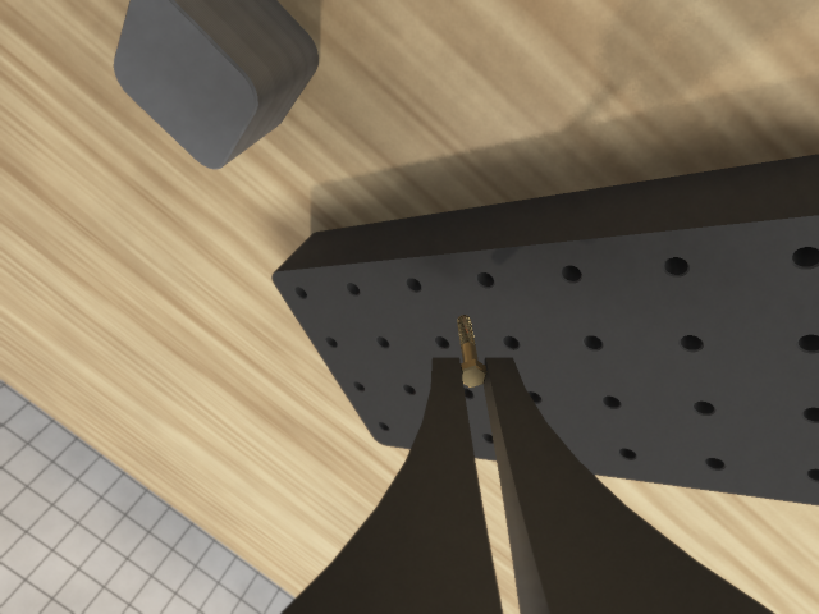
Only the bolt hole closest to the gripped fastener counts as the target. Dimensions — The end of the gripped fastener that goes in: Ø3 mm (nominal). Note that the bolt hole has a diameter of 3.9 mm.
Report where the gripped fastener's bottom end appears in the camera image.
(463, 320)

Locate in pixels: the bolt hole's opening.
(485, 280)

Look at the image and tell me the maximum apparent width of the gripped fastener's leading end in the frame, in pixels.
14 px

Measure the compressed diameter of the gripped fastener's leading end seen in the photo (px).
12 px

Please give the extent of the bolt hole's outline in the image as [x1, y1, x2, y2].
[476, 273, 493, 287]

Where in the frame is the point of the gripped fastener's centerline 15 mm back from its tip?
(471, 363)

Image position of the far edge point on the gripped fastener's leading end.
(461, 325)

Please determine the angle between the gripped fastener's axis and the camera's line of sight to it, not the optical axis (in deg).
33.8 degrees

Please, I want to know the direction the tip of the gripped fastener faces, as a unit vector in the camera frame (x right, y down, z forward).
[-0.01, -0.53, 0.85]

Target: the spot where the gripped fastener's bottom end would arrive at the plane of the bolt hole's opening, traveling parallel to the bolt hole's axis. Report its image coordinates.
(481, 289)

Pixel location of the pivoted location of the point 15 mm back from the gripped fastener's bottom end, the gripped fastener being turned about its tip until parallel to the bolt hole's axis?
(435, 370)

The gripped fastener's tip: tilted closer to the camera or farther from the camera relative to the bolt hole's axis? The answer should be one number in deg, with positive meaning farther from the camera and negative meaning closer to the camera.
21.0

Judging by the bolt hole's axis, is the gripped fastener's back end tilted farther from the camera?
no

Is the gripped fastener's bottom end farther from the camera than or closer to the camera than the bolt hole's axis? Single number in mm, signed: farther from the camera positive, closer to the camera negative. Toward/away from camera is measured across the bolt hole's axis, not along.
3.0

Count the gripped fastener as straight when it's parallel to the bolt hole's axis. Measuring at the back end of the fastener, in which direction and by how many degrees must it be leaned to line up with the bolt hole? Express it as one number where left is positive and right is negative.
+20.5°

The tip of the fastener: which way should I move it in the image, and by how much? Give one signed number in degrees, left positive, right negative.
-20.5°
